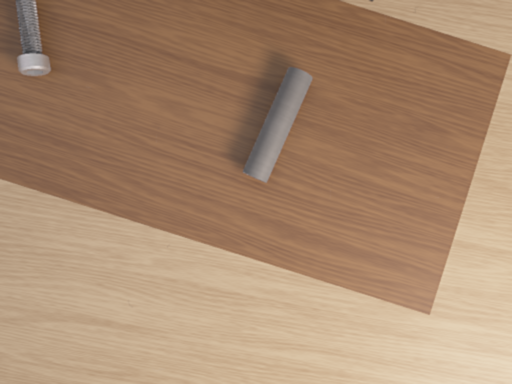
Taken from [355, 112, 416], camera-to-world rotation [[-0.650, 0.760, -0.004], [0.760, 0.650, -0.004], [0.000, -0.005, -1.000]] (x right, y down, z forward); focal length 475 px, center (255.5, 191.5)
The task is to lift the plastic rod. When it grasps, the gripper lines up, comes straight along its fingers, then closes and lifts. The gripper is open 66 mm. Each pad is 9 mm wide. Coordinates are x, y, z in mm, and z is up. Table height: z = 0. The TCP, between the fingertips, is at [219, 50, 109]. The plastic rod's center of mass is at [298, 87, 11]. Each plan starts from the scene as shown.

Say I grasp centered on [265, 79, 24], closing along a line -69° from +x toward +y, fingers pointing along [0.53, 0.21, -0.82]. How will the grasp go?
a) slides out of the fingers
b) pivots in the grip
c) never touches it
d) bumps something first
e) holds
a

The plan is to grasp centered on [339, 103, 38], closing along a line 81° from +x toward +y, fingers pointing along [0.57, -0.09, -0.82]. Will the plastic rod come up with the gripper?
No

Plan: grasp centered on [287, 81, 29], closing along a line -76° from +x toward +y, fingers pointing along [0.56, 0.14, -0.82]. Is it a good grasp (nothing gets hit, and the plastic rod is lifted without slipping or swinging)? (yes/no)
no

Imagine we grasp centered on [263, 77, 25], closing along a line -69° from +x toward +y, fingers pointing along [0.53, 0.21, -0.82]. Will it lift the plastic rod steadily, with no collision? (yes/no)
no

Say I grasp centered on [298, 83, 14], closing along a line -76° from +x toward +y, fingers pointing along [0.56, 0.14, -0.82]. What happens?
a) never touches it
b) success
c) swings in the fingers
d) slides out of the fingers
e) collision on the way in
b

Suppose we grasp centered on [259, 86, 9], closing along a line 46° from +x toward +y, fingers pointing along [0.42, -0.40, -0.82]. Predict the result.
It slips out as the fingers close.

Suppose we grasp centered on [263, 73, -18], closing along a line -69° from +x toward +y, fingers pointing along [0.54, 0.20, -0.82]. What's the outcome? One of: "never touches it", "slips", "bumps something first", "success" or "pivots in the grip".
bumps something first
